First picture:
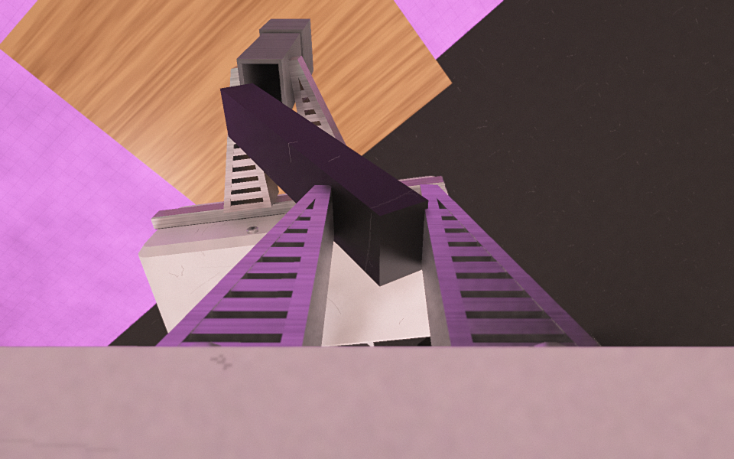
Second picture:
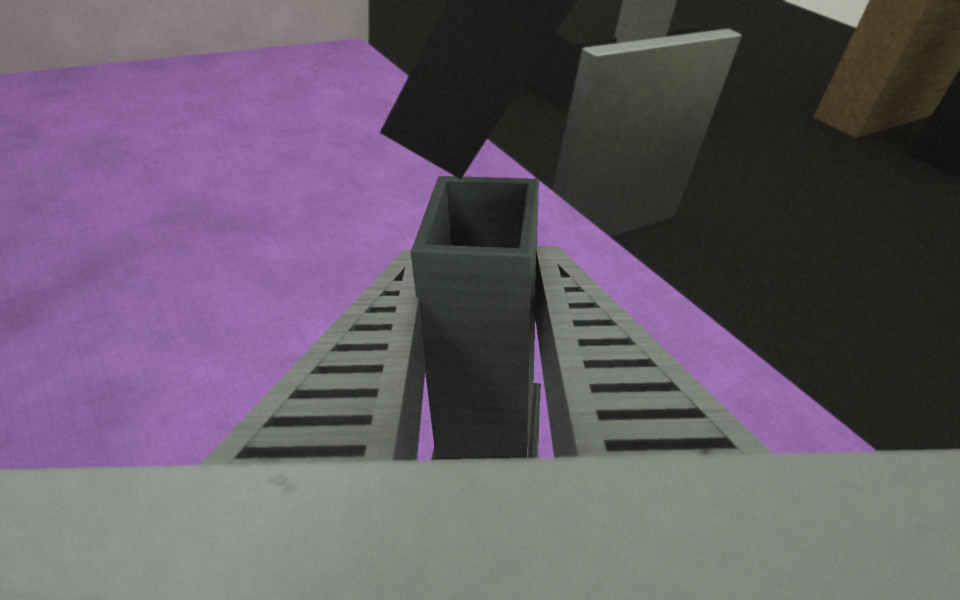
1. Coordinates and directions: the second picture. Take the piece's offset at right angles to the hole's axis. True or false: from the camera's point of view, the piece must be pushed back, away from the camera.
True
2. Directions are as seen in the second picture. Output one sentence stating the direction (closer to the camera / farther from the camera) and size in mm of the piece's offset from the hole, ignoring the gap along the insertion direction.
The piece is 2 mm closer to the camera.
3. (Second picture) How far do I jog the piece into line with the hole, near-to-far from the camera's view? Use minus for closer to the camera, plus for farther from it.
+2 mm
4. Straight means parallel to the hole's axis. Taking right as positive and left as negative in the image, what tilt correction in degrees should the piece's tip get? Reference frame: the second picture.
31.6°
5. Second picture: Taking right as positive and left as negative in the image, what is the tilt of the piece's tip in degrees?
-31.6°
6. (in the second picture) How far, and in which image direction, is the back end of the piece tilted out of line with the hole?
31.6° to the right
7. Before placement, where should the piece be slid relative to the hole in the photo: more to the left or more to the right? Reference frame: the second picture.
It should be slid more to the right.
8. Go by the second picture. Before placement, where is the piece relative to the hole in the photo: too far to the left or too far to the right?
It's too far to the left.
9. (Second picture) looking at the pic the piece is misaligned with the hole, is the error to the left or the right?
to the left
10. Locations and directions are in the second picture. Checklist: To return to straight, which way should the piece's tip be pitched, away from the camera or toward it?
The tip should be pitched 6.1° toward the camera.
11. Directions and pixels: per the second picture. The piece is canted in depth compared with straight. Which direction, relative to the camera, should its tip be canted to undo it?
Toward the camera
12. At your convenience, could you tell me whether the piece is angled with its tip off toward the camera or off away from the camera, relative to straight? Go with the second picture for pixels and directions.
Away
